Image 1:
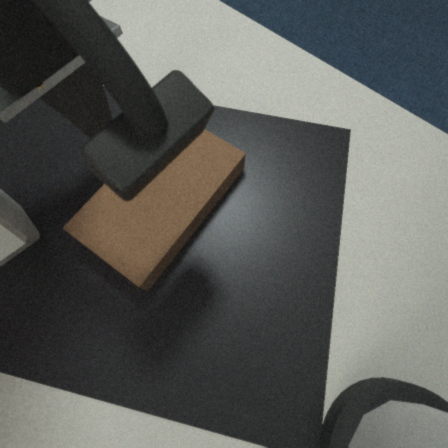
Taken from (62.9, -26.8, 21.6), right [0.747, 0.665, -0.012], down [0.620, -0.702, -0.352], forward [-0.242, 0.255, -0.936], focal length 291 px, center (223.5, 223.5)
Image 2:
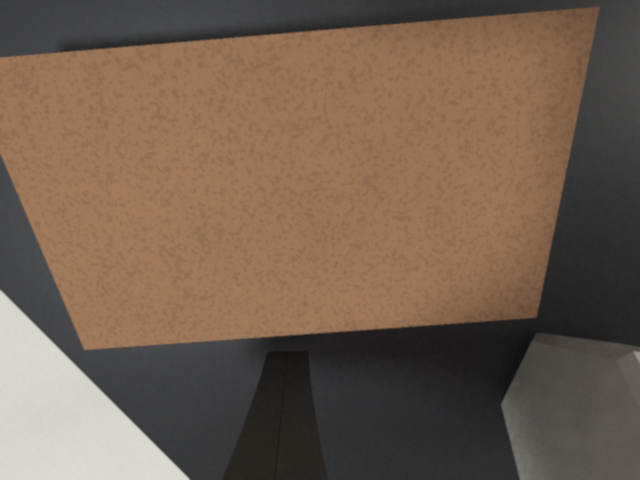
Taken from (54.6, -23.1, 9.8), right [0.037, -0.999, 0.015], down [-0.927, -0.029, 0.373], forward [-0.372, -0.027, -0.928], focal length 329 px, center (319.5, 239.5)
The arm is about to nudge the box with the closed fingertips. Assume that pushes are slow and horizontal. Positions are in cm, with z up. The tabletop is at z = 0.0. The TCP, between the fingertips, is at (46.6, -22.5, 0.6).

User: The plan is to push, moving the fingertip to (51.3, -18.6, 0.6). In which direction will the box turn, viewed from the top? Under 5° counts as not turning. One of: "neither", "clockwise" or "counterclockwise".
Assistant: clockwise

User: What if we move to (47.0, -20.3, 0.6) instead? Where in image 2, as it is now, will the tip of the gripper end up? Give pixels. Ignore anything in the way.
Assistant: (224, 346)

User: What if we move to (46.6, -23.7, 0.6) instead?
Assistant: (323, 356)

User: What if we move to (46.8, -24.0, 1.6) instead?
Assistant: (335, 372)
